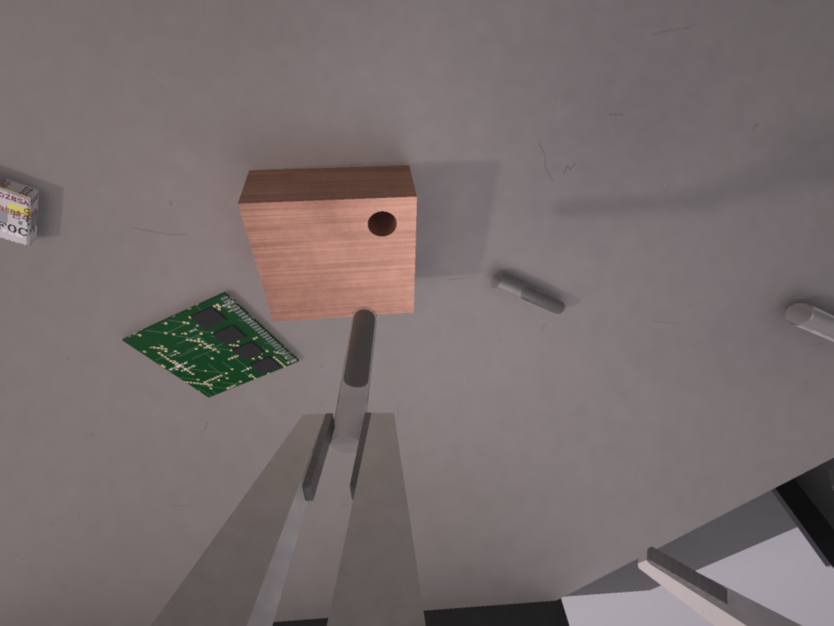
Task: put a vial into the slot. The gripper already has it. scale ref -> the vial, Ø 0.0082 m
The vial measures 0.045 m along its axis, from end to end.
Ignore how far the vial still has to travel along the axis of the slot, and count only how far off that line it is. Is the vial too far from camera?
Yes
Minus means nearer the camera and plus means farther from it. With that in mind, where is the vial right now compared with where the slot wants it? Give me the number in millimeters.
+12.4 mm
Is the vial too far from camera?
Yes
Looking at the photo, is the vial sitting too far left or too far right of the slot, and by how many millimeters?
Too far left, 8.4 mm
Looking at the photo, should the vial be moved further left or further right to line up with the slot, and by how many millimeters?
Further right, 8.4 mm
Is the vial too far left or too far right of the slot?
left
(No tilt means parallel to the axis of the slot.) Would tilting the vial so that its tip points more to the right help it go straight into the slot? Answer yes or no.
no
